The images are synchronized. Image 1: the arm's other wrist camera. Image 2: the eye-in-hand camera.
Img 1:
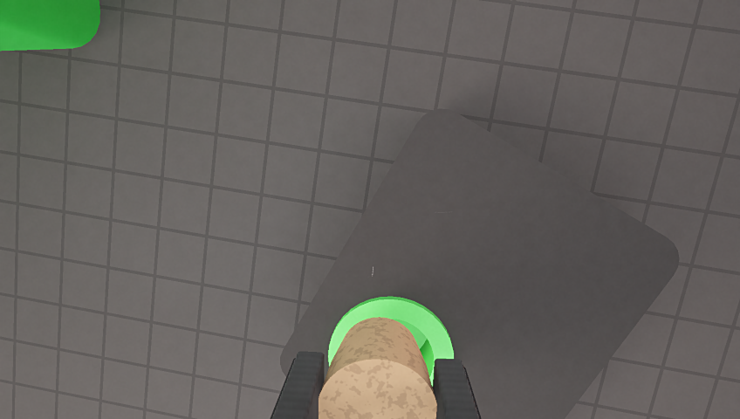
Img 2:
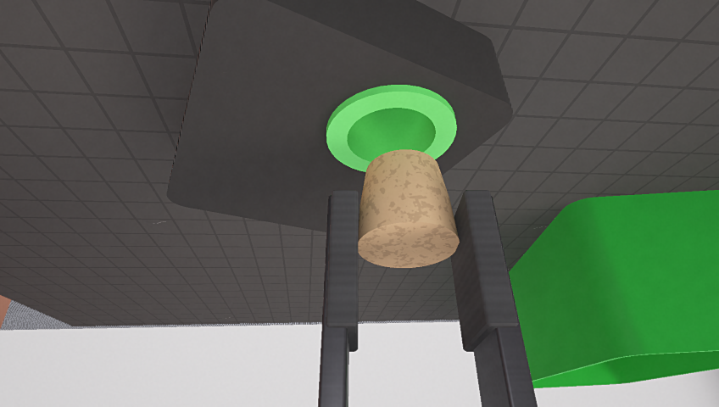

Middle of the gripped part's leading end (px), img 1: (379, 352)
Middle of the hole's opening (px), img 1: (390, 359)
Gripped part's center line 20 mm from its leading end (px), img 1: (377, 401)
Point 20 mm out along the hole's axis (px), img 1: (387, 400)
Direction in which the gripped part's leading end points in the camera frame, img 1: [0.04, -0.21, 0.98]
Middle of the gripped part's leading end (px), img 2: (402, 173)
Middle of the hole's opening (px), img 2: (391, 138)
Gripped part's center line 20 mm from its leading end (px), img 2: (406, 233)
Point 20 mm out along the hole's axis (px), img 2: (397, 199)
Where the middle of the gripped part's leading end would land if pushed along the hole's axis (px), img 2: (399, 150)
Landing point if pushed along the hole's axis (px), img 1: (381, 339)

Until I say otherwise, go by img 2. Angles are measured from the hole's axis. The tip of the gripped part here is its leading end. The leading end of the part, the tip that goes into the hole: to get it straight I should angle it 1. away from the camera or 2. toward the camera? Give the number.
2

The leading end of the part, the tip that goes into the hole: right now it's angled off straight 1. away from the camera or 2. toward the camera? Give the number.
1

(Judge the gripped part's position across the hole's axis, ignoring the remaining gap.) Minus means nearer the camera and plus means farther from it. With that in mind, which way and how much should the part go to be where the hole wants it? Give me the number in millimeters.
-6.5 mm

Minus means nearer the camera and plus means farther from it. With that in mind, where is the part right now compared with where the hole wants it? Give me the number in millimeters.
+6.5 mm

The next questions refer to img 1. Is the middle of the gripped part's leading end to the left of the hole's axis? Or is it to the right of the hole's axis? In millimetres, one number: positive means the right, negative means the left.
-3.3

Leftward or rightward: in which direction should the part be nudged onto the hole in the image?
Rightward

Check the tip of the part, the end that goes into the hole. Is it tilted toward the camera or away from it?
Toward the camera
